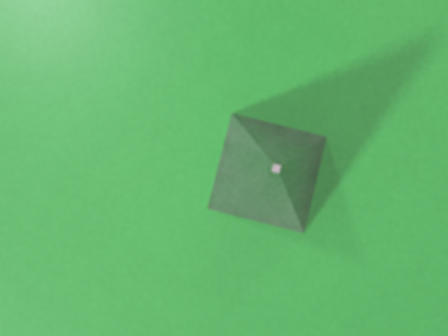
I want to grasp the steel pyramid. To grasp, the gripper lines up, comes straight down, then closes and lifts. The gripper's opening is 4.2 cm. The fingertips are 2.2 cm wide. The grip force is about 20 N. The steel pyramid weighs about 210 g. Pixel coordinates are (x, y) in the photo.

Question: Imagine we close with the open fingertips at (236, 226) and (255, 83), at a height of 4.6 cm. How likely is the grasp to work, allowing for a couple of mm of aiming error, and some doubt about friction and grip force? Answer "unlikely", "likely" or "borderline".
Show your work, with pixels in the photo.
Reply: Way in: clear.
The fingers overlap it by 0.9 cm from their tips.
Width at the pads: 0.8 cm
Once gripped, the pads press on it about 20° from head-on.
Weight: about 210 g
Center of mass: (269, 171), 0.1 cm horizontally from the middle of where it's gripped
The pads can hold that.
Answer: likely
